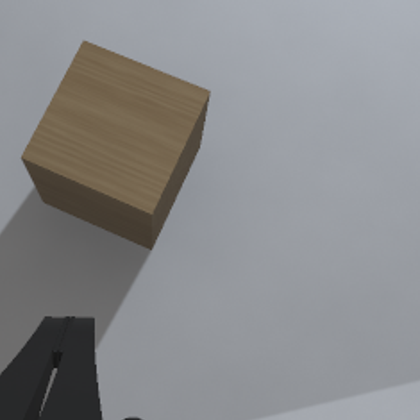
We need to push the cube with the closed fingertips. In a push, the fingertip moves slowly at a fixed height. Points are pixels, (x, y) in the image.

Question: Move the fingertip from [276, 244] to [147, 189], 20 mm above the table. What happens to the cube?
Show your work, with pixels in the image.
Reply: In the image, it goes mostly left.
The center of mass is at [119, 151].
The push's line passes below the center of mass.
Pushing left, below the center of mass, turns it clockwise.
Answer: It slides, and turns clockwise by about 10° (seen from above).
